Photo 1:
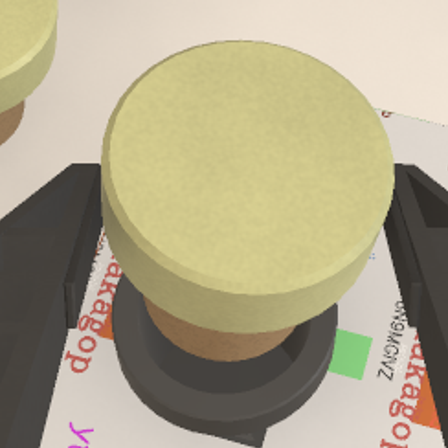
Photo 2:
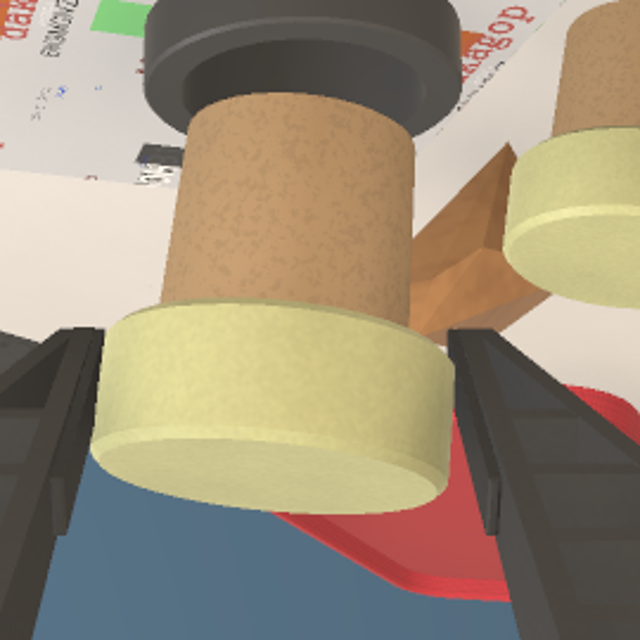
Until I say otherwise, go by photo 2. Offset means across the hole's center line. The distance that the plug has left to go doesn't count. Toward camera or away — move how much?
3 mm toward the camera.
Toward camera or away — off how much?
3 mm away from the camera.
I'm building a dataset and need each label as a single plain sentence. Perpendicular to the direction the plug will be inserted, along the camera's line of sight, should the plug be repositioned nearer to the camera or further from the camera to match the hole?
It should be repositioned nearer to the camera.
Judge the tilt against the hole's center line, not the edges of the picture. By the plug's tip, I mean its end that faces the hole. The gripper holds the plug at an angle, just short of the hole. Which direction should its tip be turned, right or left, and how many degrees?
Left, 5 degrees
